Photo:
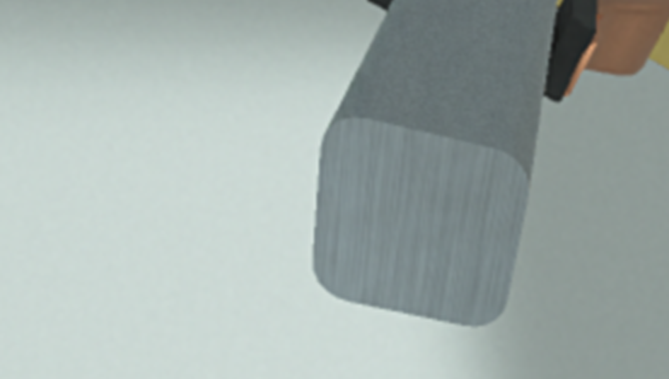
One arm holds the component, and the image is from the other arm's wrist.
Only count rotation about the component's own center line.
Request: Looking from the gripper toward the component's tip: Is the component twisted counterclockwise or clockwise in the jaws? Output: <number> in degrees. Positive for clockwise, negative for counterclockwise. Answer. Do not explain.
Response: 15
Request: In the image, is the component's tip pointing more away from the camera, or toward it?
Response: Toward
